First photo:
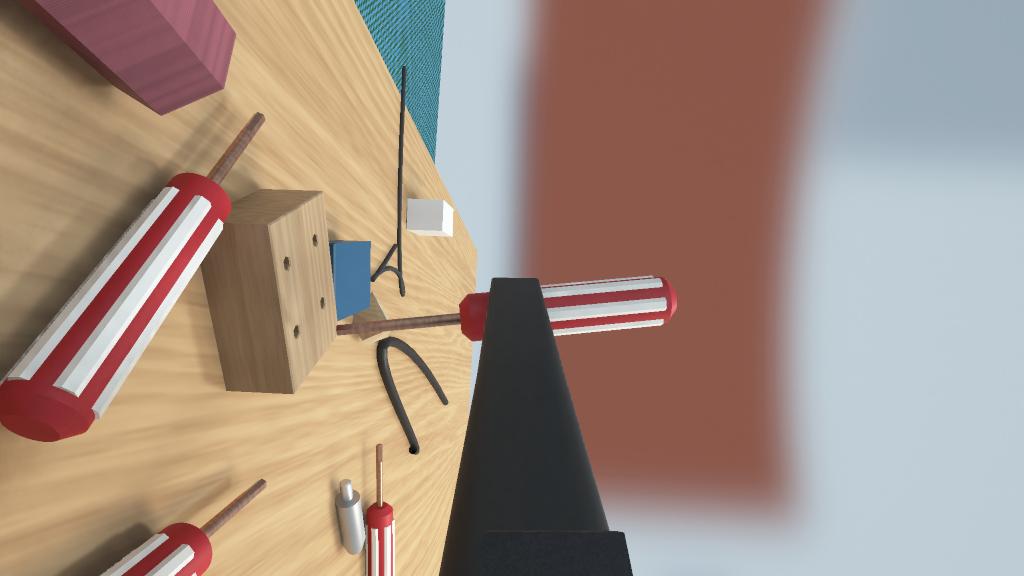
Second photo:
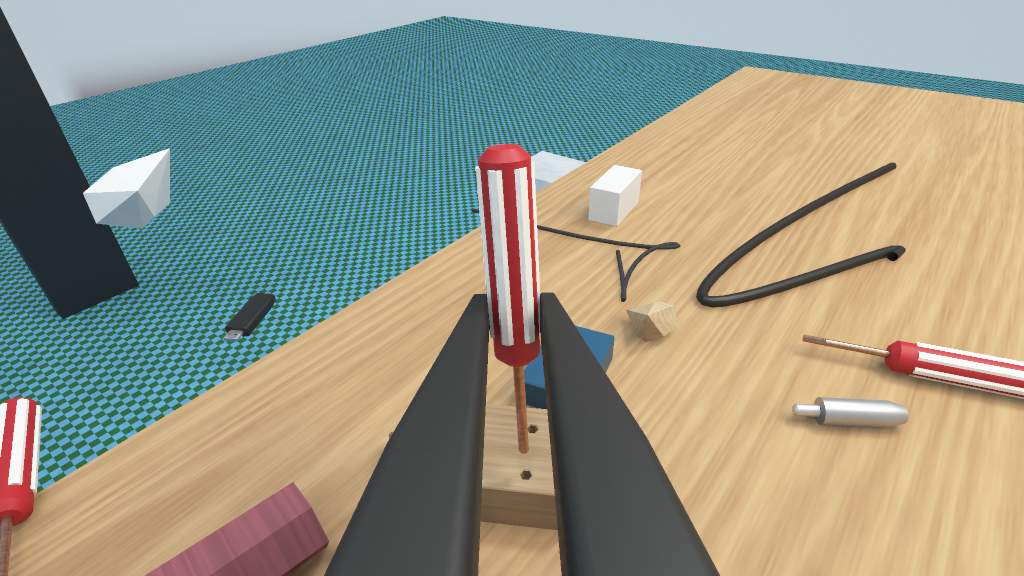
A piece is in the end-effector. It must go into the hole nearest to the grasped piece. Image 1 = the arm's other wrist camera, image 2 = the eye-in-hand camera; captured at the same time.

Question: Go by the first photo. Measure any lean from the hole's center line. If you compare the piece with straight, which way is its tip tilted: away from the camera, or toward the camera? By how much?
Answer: Toward the camera, 8.0 degrees
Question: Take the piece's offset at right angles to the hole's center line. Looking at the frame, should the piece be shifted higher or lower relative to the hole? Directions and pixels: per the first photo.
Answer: Lower
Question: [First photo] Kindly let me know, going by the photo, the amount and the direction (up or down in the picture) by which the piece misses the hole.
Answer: Up, 0.9 mm
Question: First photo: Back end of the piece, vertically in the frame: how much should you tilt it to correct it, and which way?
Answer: 8.1°, down
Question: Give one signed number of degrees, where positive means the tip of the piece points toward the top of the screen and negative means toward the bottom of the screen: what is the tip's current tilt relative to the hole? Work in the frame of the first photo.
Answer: -8.1
